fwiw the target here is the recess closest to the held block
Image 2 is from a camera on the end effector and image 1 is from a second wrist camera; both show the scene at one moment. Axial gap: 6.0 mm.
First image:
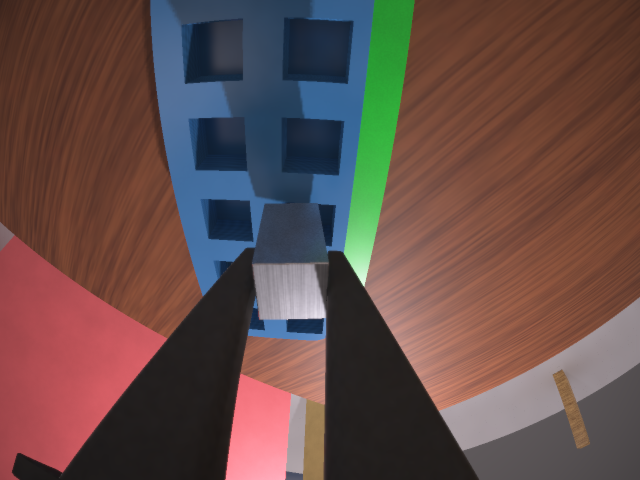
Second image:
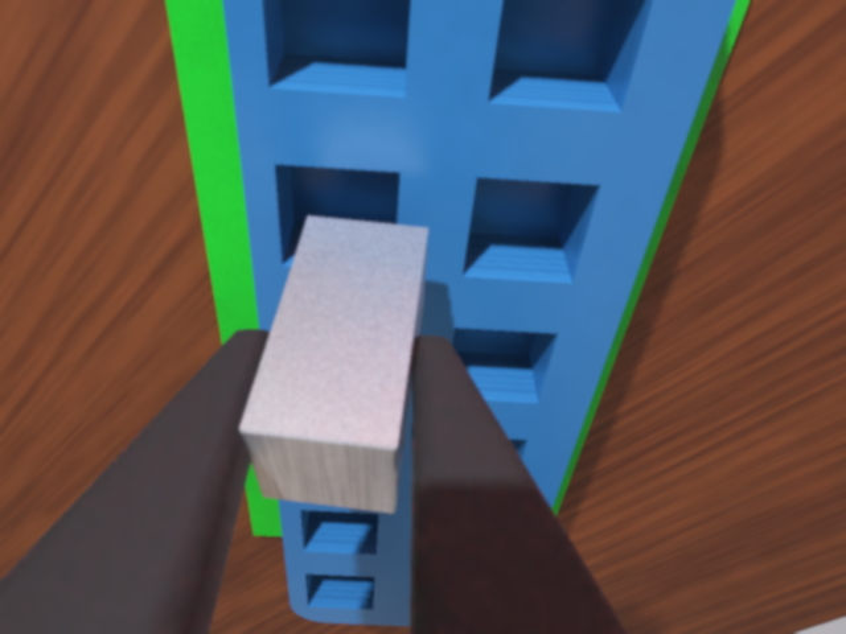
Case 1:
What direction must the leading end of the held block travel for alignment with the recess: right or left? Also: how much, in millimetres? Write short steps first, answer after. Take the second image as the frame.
Tip at (369, 263), recess at (337, 221)
Gap along the axis ≈ 6.0 mm
Pushed straight in, it lands at (371, 241)
Its miss has a component of 36.0 px right
Scale that way ≈ 6.16 px/mm
Offset = 36.0 / 6.16 = 5.8 mm
Answer: Left, 5.8 mm
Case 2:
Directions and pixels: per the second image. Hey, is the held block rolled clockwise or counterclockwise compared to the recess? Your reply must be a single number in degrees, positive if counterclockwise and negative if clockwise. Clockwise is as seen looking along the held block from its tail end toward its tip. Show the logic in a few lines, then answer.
Across its tip, its midline runs from (313, 257) to (425, 268)
Matched to the recess, that would run from (313, 256) to (425, 269)
So it's rolled about 2° counterclockwise
Answer: +2
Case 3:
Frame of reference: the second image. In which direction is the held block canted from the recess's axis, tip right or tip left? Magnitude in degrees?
Right, 4°
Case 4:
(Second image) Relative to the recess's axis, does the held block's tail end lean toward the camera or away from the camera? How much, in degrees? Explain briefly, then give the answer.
Tip at (369, 263)
30 mm back along its center line: (333, 428)
If it were straight, that would be at (354, 406)
The difference has a component of 28.5 px away from the camera
At about 5.22 px/mm, that's 28.5 / 5.22 = 5.5 mm
Its tail end leans asin(5.5 / 30) = 11° that way, so its tip points toward the camera
Answer: Away, 11°
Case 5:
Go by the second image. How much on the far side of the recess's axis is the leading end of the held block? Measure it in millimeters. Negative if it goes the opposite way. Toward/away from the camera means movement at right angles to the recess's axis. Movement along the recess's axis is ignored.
+2.9
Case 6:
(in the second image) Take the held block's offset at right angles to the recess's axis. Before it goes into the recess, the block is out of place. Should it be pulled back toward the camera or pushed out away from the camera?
Pulled back
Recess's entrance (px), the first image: (308, 225)
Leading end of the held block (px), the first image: (291, 226)
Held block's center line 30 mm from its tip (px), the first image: (291, 278)
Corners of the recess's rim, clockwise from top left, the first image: (282, 202), (336, 205), (331, 246), (283, 243)
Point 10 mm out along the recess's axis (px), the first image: (306, 242)
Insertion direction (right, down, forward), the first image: [0.01, -0.63, 0.77]
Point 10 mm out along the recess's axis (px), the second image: (331, 257)
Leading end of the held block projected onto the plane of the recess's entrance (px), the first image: (293, 216)
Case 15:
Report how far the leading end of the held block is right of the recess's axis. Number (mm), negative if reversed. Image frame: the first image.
-5.8
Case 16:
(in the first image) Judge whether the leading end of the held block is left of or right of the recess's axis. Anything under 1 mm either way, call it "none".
Left
